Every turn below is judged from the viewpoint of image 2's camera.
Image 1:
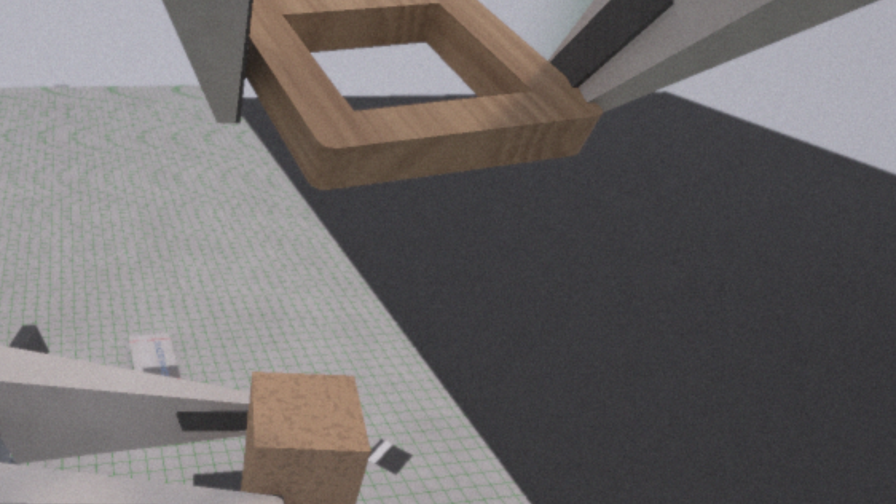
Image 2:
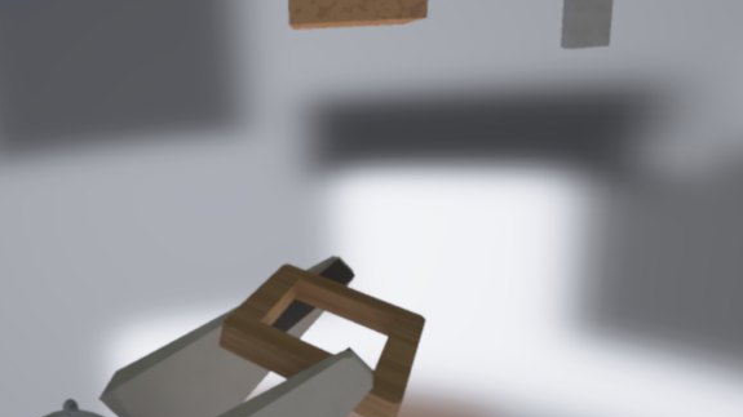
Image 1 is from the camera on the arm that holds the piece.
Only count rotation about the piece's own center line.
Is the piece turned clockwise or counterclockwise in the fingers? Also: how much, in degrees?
18° clockwise
